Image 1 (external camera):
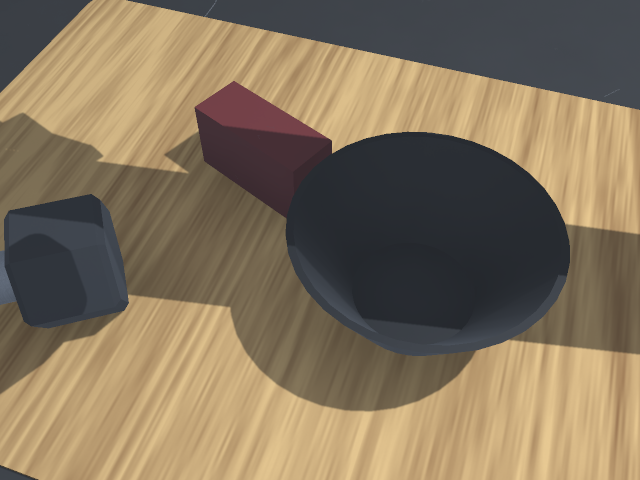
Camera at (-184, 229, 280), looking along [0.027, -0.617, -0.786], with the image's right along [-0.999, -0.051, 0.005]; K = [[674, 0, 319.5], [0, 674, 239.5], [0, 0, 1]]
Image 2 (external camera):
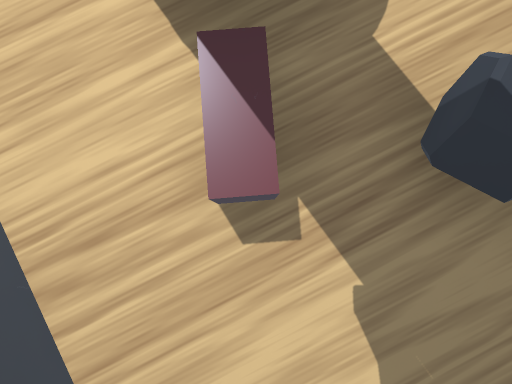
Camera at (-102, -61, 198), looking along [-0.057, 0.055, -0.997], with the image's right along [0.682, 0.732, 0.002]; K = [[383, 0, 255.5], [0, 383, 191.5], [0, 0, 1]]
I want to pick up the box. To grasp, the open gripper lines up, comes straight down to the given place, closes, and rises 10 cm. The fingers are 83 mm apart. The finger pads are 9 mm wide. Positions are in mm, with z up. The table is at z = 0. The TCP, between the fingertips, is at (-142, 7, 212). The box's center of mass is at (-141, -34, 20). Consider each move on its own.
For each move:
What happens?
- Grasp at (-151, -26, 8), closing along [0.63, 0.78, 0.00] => It's held firmly, and lifts cleanly.
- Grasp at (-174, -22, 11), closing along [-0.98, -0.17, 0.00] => It slips out as the fingers close.
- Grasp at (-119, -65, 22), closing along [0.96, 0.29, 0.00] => It slips out as the fingers close.
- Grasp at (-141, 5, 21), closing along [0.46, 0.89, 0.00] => A finger hits the box on the way in.
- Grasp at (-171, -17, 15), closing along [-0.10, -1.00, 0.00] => A finger hits the bowl on the way in.
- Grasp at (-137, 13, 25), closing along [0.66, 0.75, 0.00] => A finger hits the box on the way in.
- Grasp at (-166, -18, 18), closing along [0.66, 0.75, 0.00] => It's held firmly, and lifts cleanly.
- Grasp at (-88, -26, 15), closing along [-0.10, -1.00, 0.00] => The fingers miss it, and close on air.
